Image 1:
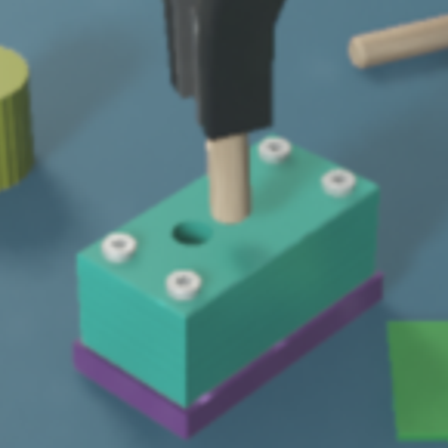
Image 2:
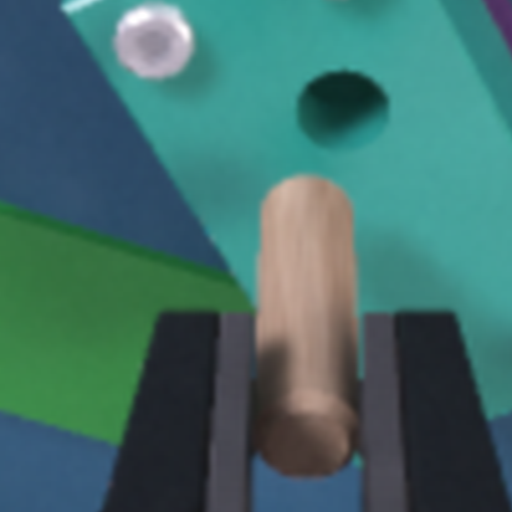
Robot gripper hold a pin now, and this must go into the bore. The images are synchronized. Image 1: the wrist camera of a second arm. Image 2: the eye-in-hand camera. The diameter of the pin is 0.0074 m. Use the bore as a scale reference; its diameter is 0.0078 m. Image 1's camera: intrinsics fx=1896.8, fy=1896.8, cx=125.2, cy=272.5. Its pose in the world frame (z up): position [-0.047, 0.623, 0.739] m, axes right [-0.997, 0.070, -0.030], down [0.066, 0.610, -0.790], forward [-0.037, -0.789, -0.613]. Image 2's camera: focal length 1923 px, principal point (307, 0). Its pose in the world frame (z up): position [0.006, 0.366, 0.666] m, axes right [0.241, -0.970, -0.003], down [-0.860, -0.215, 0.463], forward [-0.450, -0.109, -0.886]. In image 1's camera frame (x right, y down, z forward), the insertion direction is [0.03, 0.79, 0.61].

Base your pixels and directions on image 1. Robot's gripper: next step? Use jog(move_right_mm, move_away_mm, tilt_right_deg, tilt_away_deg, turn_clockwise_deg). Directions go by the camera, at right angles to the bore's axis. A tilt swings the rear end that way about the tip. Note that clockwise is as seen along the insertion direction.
jog(-7.2, 0.5, 2, 1, 0)
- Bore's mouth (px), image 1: (192, 233)
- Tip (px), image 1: (231, 214)
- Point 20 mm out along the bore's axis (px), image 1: (191, 142)
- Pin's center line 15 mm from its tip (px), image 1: (228, 146)
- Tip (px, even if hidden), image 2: (307, 209)
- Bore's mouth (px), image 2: (342, 111)
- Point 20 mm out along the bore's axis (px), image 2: (346, 252)
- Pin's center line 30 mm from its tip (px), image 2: (307, 442)
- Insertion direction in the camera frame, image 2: [0.00, -0.46, 0.89]
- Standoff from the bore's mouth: 4.5 mm
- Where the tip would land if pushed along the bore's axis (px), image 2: (307, 179)
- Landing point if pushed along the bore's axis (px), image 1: (231, 234)
